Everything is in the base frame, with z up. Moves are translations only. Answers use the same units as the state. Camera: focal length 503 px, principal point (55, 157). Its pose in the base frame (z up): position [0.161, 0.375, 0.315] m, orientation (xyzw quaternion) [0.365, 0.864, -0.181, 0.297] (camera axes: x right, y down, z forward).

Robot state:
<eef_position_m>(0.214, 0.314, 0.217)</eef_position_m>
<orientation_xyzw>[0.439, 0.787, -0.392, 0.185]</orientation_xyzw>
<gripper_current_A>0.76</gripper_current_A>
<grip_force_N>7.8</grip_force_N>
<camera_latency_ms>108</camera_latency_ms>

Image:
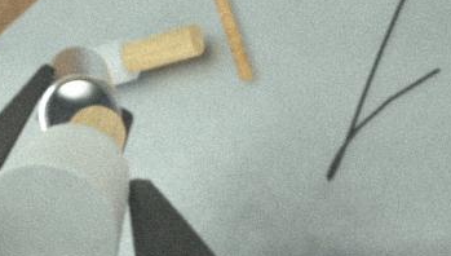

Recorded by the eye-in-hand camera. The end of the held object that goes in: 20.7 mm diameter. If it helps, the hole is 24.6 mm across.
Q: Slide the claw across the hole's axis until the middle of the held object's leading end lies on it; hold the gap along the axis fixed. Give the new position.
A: (0.213, 0.309, 0.223)
